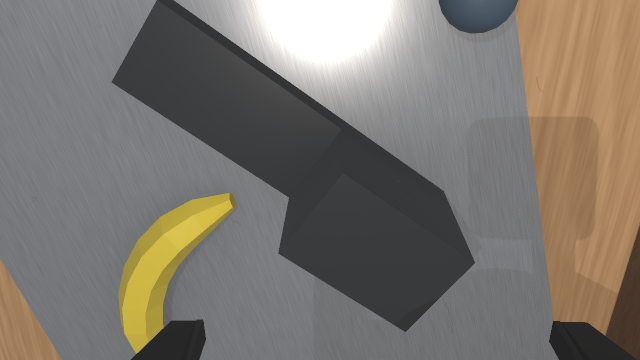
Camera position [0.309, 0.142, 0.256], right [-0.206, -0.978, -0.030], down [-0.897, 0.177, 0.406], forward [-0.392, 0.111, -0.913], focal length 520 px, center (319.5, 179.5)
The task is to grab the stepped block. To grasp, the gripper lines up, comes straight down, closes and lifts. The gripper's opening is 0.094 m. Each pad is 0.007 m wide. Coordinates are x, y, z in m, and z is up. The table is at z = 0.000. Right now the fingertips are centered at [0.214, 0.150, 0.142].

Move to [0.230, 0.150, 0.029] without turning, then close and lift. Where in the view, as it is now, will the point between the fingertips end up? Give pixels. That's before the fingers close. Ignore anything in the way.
[353, 137]

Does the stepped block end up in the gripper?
No

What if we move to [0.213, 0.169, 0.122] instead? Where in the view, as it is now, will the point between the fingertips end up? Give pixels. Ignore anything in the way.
[311, 295]

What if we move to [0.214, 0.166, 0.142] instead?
[318, 338]
